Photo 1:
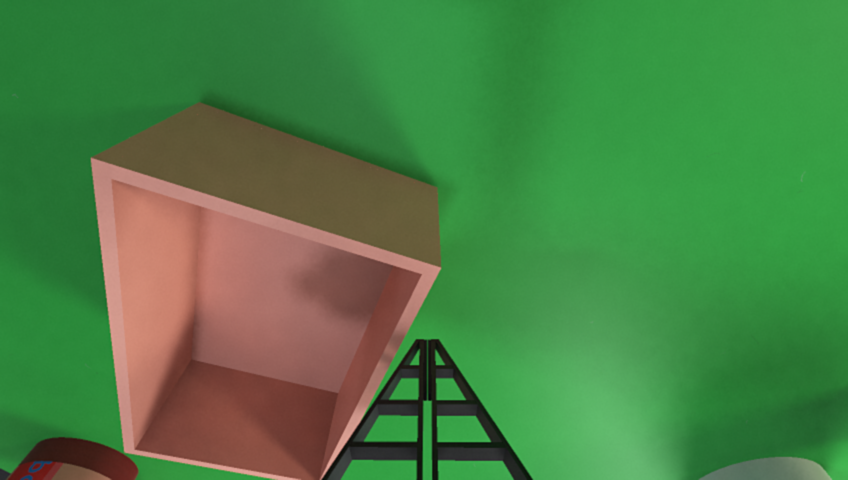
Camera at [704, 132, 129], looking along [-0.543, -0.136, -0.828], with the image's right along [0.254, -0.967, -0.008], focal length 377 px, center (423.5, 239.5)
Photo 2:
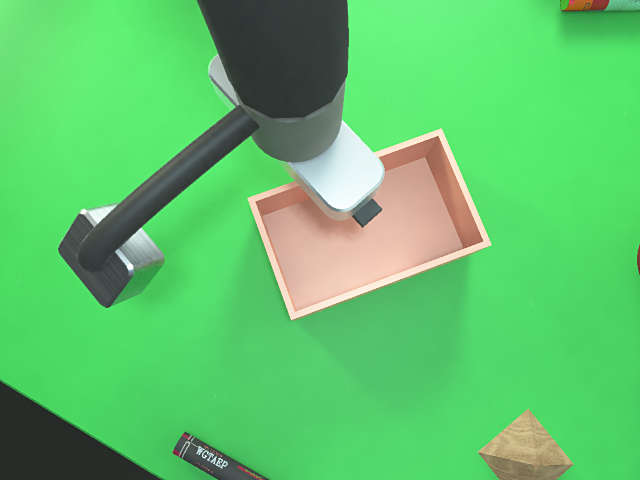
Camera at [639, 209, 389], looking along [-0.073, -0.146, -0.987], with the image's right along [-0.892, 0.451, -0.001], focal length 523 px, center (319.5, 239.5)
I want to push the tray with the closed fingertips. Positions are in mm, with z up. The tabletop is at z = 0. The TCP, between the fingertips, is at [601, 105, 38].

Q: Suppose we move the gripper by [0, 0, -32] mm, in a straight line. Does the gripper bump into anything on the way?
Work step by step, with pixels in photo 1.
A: Path of the gripper's tip: [427, 343] to [427, 284]
Height above the table: 38 mm to 5 mm
After 6 mm, a finger hits the tray at [390, 363].
Answer: Yes
